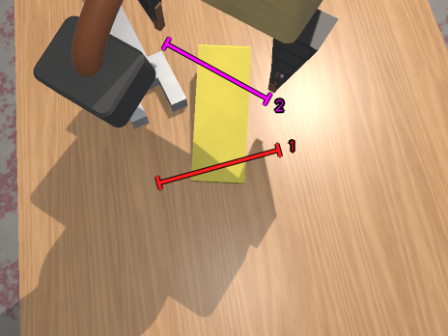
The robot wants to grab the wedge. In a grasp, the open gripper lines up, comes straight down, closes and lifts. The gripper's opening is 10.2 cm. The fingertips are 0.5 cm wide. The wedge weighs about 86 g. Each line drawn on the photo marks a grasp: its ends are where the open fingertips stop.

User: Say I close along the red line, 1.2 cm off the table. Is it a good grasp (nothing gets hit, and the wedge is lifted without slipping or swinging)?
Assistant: No
